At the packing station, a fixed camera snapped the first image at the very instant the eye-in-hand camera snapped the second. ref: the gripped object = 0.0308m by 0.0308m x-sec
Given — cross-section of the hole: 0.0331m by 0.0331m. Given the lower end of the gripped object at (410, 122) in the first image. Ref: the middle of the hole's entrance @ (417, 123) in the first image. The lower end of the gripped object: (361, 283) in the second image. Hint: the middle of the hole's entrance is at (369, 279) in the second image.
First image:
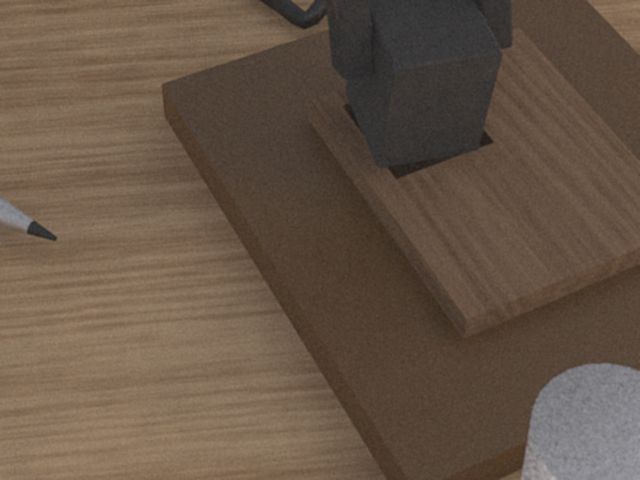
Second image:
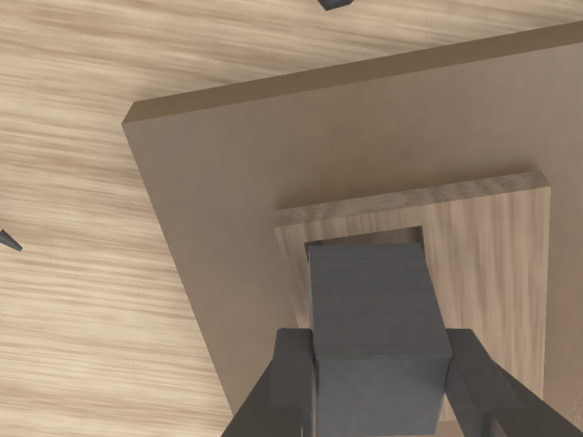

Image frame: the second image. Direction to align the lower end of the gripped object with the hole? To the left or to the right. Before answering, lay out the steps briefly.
Leading end at (361, 283), hole at (369, 279)
Gap along the axis ≈ 1.5 mm
Pushed straight in, it lands at (361, 280)
Its miss has a component of 8.5 px to the left
Scale that way ≈ 3.44 px/mm
Offset = 8.5 / 3.44 = 2.5 mm
Answer: right
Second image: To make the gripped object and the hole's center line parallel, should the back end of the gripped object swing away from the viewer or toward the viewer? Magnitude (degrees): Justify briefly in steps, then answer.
If it were straight, the gripped object would be seen about 40° from end-on
It's seen about 44° from end-on
Its back end leans 44 - 40 = 4° away from the viewer, so its leading end points toward the viewer
Answer: toward, 4°
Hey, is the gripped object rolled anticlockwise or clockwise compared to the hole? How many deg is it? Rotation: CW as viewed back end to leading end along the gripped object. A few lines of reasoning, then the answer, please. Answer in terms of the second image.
Across its leading end, its midline runs from (311, 285) to (411, 282)
Matched to the hole, that would run from (312, 291) to (411, 275)
So it's rolled about 10° clockwise
Answer: clockwise, 10°
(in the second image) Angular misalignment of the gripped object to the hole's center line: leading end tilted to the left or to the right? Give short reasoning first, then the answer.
Leading end at (361, 283)
30 mm back along its center line: (374, 364)
If it were straight, that would be at (369, 360)
The difference has a component of 4.6 px to the right
At about 3.99 px/mm, that's 4.6 / 3.99 = 1.2 mm
Its back end leans asin(1.2 / 30) = 2° that way, so its leading end points to the left
Answer: left
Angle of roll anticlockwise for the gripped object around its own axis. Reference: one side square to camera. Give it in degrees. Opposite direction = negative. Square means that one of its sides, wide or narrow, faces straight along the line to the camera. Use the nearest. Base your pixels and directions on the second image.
-9
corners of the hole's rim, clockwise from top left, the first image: (341, 105), (437, 72), (494, 142), (395, 179)
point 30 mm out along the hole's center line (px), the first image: (425, 48)
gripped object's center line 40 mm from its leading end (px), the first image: (429, 22)
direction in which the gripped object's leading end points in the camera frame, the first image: [-0.08, 0.61, 0.79]
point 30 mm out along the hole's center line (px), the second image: (378, 355)
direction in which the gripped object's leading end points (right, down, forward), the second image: [-0.02, -0.60, 0.80]
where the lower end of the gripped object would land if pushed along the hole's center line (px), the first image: (409, 126)
